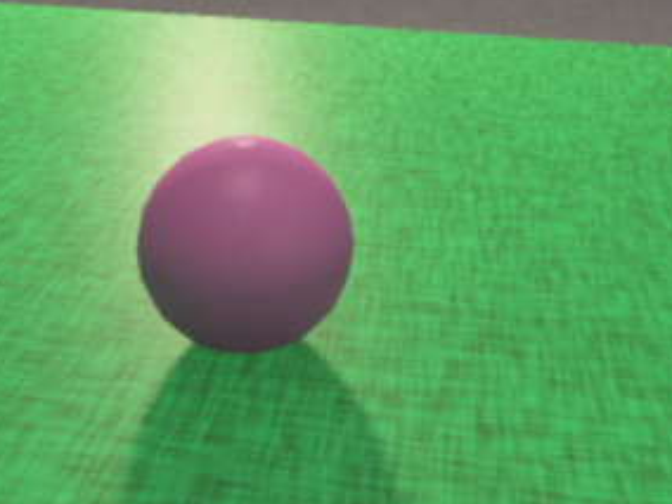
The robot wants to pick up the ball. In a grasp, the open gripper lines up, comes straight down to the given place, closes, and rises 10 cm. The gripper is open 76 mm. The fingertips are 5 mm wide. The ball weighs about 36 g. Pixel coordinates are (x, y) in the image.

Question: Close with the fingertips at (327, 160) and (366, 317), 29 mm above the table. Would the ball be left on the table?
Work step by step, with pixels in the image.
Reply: Way in: clear.
The fingers overlap it by 10 mm from their tips.
They only catch its edge, so the first finger pushes it aside.
Answer: Yes.
